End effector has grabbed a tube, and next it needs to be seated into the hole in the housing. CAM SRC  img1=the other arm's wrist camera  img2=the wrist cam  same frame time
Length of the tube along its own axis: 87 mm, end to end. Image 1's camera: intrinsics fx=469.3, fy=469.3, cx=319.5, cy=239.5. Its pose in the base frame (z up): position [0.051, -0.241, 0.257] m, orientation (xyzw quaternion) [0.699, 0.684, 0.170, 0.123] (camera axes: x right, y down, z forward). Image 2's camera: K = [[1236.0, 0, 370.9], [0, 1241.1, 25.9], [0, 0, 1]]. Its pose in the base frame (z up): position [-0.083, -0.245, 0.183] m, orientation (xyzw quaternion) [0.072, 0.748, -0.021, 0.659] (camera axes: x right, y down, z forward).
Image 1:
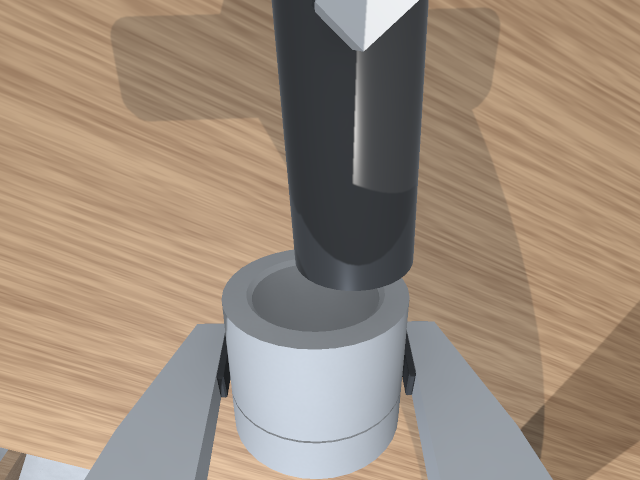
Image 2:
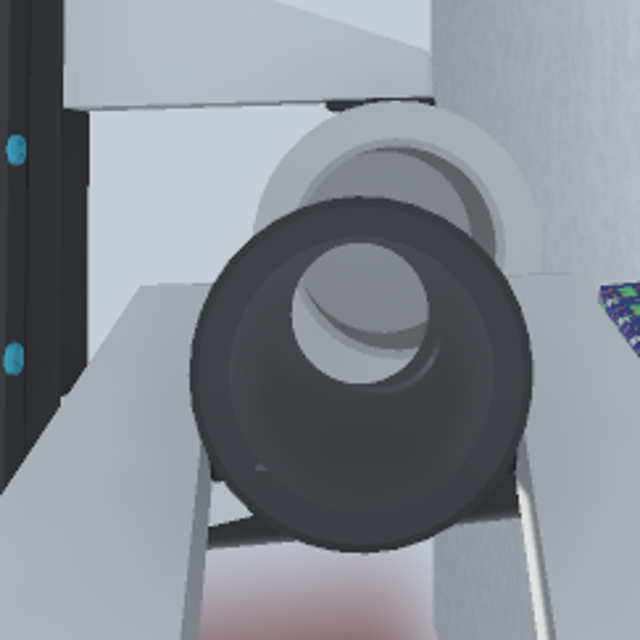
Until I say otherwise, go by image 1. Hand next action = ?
Swing the tube's tail end 2° right and 4° away from the camera, pivoting on its tip. Shift the tube 8.7 mm left and 6.8 mm away from the camera. Then push it straight in.
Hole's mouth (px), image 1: [315, 289]
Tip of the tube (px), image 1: [353, 256]
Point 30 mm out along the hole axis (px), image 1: [314, 171]
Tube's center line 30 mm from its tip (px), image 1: [351, 120]
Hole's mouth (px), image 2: [398, 247]
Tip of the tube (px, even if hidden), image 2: [360, 312]
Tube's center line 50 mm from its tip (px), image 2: [360, 336]
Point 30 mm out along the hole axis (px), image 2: [422, 257]
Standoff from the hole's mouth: 13.0 mm
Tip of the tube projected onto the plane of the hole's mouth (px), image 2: [353, 304]
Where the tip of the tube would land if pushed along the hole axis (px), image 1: [352, 305]
